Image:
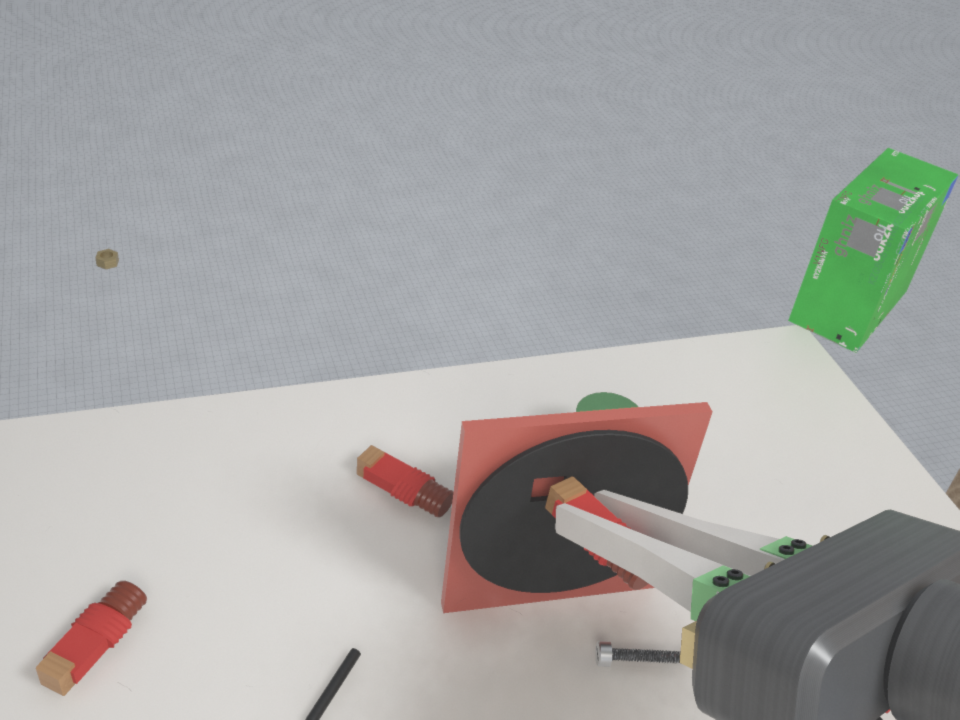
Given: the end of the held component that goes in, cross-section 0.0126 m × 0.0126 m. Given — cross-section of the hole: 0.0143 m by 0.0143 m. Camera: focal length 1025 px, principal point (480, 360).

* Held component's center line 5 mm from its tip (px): (566, 499)
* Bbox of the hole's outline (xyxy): [529, 475, 567, 502]

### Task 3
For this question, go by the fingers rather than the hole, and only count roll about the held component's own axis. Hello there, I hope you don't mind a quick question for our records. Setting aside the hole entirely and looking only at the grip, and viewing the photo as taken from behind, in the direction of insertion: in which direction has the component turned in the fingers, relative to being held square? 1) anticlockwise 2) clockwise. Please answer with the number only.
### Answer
1
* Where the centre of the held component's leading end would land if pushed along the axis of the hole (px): (556, 486)
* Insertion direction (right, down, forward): [-0.21, -0.64, 0.74]
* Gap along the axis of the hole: 2.9 mm
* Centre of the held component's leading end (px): (558, 491)
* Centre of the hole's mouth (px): (548, 489)
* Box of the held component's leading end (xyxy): [545, 476, 571, 506]

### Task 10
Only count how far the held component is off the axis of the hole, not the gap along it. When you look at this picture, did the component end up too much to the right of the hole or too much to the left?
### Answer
right

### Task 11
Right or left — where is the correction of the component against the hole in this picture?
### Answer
Left
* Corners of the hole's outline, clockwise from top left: (534, 478), (567, 475), (562, 499), (529, 502)

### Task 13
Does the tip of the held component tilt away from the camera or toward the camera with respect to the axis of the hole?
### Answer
Toward

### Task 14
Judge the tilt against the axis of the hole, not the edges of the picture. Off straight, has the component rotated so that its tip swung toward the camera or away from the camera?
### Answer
Toward the camera
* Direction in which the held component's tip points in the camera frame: [-0.61, -0.54, 0.58]

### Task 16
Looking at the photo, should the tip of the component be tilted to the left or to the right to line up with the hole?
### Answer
To the right.

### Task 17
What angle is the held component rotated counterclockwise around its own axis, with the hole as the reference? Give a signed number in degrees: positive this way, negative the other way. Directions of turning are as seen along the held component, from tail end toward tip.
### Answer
-4

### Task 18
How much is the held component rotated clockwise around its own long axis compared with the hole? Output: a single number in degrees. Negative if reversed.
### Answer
4
